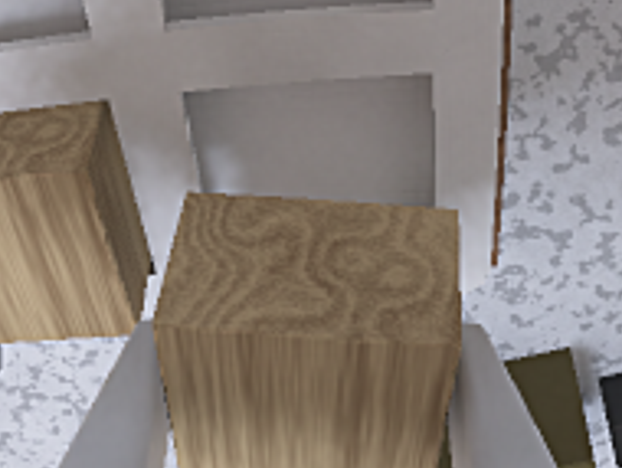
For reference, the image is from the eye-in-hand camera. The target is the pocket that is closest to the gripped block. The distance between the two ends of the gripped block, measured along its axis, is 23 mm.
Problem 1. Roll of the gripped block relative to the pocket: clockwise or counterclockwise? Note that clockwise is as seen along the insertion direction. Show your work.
Across its leading end, its midline runs from [197, 282] to [444, 300]
Matched to the pocket, that would run from [198, 290] to [444, 292]
So it's rolled about 5° clockwise
So: Clockwise

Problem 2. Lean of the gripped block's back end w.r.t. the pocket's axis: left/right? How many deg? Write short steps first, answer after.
Leading end at [319, 291]
20 mm back along its center line: [306, 407]
If it were straight, that would be at [321, 407]
The difference has a component of 14.9 px left
At about 7.97 px/mm, that's 14.9 / 7.97 = 1.9 mm
Its back end leans asin(1.9 / 20) = 5° that way, so its leading end points right
So: 5° left

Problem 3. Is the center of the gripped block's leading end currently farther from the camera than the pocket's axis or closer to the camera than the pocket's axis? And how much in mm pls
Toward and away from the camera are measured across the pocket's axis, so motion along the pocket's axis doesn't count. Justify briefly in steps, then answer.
Leading end at [319, 291], pocket at [316, 179]
Gap along the axis ≈ 23.1 mm
Pushed straight in, it lands at [318, 183]
Its miss has a component of 4.8 px farther from the camera
Scale that way ≈ 4.92 px/mm
Offset = 4.8 / 4.92 = 1.0 mm
So: 1.0 mm farther

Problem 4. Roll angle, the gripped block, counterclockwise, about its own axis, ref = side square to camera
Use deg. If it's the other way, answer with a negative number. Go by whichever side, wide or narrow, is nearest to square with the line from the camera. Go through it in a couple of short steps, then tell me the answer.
Across its leading end, its midline runs from [197, 282] to [444, 300]
Square to the camera, that would run from [196, 277] to [443, 305]
So it's rolled about 4° counterclockwise
So: 4
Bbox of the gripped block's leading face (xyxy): [186, 189, 458, 377]
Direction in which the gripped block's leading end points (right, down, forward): [0.09, -0.76, 0.65]
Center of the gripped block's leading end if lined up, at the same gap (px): [317, 286]
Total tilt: 5°
